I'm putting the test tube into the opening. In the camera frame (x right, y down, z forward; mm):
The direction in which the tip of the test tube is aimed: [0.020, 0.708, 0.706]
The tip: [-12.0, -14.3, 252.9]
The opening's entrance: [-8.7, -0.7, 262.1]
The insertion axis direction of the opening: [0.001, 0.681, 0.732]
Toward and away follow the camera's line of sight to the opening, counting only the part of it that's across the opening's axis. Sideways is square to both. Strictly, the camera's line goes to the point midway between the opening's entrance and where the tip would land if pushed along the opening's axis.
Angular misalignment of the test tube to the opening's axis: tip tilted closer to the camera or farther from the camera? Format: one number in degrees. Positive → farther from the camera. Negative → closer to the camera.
-2

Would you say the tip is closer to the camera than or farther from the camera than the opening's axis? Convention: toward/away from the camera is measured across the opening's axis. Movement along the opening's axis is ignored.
farther

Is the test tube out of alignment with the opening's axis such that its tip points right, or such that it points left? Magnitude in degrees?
1 degree right
